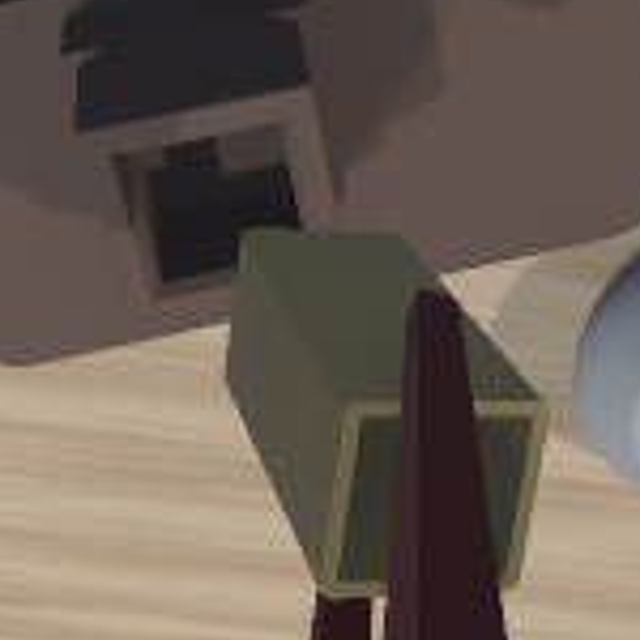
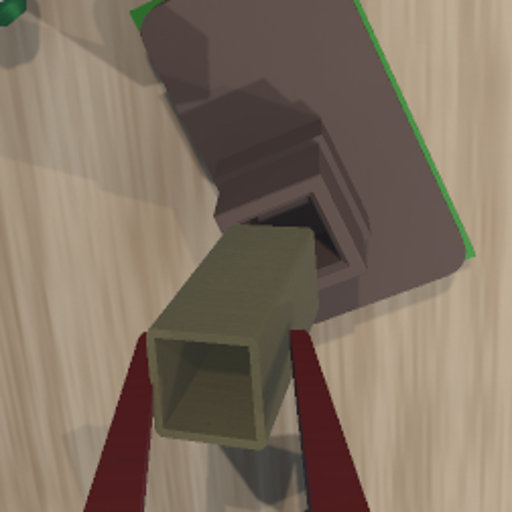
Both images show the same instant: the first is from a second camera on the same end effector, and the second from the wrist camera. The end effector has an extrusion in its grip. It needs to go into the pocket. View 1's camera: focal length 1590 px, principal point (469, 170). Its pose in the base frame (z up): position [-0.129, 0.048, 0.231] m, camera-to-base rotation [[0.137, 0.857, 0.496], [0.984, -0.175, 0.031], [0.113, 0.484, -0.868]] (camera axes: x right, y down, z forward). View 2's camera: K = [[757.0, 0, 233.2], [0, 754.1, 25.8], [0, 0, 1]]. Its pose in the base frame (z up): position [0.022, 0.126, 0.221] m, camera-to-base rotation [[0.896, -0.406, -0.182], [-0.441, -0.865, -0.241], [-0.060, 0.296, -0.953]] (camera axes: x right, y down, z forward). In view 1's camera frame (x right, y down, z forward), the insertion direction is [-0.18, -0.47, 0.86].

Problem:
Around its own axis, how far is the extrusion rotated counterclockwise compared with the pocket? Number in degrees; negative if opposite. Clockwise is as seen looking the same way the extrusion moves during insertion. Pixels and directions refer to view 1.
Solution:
-20.1

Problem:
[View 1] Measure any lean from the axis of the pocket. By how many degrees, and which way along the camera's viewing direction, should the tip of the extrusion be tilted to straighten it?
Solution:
9.3° toward the camera

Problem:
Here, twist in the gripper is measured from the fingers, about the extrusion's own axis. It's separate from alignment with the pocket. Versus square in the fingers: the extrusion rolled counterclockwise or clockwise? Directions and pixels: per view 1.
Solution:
counterclockwise

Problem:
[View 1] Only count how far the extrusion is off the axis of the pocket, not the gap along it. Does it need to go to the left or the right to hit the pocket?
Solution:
left

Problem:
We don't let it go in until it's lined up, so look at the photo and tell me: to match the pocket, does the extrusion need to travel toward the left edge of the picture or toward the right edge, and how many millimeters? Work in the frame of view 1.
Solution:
Toward the left edge, 10.0 mm

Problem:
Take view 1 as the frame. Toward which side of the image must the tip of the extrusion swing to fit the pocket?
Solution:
Right

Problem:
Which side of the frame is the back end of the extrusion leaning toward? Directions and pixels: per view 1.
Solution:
Right
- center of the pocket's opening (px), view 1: (219, 210)
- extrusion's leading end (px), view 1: (315, 310)
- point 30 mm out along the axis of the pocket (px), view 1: (232, 337)
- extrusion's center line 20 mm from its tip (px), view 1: (359, 380)
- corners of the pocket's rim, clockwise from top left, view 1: (124, 160), (280, 127), (309, 257), (161, 290)
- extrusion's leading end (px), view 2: (273, 268)
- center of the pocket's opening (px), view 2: (290, 245)
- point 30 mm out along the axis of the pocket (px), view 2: (288, 313)
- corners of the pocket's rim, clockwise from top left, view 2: (239, 226), (309, 198), (342, 263), (272, 290)
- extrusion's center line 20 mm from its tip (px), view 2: (248, 311)
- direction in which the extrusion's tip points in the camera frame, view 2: [0.30, -0.13, 0.95]
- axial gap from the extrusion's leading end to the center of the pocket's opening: 27.0 mm
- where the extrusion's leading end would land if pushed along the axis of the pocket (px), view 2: (277, 212)
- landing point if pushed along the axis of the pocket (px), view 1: (294, 199)

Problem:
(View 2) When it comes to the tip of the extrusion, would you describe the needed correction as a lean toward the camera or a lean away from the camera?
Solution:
Toward

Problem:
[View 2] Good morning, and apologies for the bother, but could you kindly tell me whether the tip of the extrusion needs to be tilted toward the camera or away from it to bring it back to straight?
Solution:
Toward
